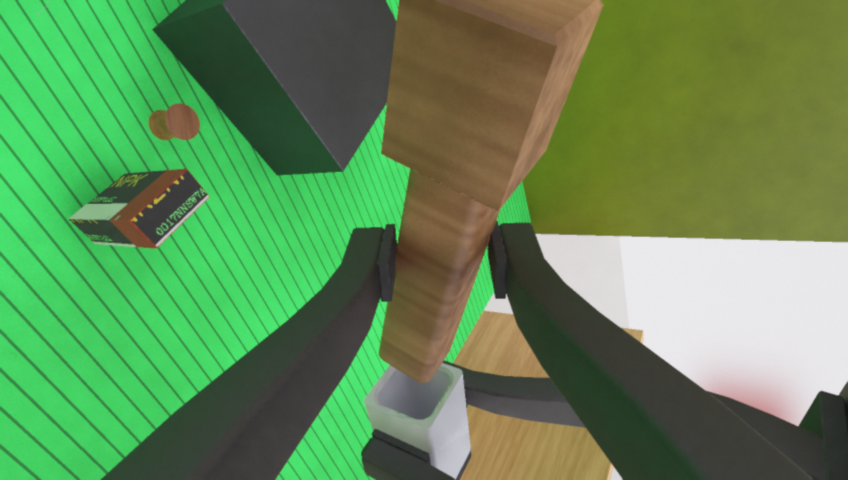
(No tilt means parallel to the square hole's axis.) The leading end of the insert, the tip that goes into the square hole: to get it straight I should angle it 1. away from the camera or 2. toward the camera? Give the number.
2
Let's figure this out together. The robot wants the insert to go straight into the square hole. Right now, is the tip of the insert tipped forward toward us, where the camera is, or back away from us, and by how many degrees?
Back away from us, 12 degrees.
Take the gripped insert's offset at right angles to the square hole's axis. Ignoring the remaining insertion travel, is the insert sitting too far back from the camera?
Yes.
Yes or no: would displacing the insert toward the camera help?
Yes
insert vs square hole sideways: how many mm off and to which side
2.2 mm, right
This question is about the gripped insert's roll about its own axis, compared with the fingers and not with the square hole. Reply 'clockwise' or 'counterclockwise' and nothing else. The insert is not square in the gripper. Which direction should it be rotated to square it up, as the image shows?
counterclockwise
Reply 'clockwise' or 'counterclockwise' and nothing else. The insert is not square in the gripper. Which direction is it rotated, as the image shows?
clockwise
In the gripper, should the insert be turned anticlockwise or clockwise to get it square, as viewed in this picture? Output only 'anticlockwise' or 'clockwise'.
anticlockwise
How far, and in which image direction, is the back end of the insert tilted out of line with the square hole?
14° to the right
